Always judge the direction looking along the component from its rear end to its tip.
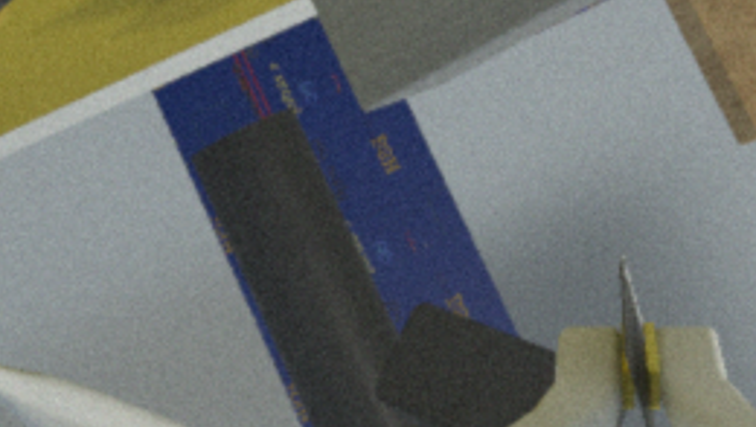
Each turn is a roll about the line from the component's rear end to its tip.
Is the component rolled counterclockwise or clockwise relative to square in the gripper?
Counterclockwise
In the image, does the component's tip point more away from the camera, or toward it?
Away
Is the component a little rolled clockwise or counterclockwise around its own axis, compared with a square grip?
Counterclockwise
